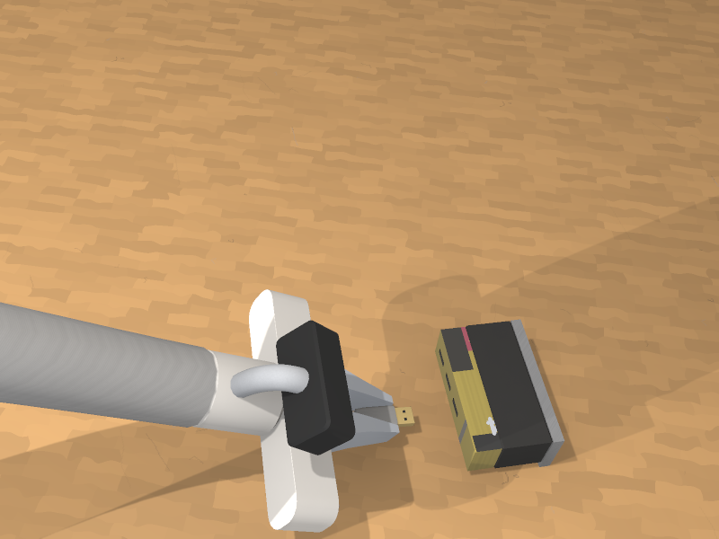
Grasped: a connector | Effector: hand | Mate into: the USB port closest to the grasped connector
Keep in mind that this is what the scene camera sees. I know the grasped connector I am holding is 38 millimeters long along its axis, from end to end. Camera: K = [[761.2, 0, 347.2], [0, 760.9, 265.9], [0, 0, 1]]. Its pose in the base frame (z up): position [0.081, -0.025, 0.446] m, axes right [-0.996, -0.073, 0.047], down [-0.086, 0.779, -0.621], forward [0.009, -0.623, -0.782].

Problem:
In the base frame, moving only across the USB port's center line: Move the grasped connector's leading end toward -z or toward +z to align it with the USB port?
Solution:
+z
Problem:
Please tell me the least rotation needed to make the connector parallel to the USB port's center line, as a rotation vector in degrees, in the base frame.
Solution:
[-1, 6, 0]
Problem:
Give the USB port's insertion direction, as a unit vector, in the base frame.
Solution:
[-0.97, -0.23, 0.00]
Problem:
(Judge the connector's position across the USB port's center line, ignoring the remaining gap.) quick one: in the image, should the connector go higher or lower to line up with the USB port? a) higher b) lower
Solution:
a
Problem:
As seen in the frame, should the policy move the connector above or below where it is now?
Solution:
Above
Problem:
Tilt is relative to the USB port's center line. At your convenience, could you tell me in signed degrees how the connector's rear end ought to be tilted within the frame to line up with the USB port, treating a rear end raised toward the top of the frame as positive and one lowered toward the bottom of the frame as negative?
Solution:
-3°
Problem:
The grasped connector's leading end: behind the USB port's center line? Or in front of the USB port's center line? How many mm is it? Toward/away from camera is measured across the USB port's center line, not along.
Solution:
Unclear from this view: somewhere between 2 mm behind and 14 mm behind. A closer look or another angle would help.
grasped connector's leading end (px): [412, 416]
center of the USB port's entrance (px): [455, 407]
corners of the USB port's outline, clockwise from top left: [453, 397], [458, 414], [456, 417], [452, 400]
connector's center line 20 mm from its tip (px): [383, 418]
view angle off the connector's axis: 73°
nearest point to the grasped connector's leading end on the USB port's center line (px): [413, 412]
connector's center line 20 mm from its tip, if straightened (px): [382, 419]
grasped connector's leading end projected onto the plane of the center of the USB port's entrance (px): [454, 410]
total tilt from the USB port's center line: 6°
